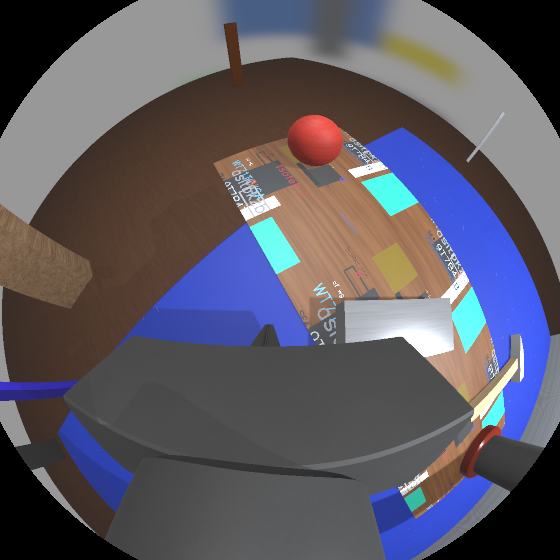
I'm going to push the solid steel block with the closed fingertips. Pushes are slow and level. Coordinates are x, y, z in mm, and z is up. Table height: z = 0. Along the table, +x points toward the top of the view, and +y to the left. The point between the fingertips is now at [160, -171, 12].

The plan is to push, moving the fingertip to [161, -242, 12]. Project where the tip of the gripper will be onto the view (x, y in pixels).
[355, 324]

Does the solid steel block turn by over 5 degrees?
No.

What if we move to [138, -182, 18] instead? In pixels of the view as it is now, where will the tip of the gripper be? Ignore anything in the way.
[282, 355]
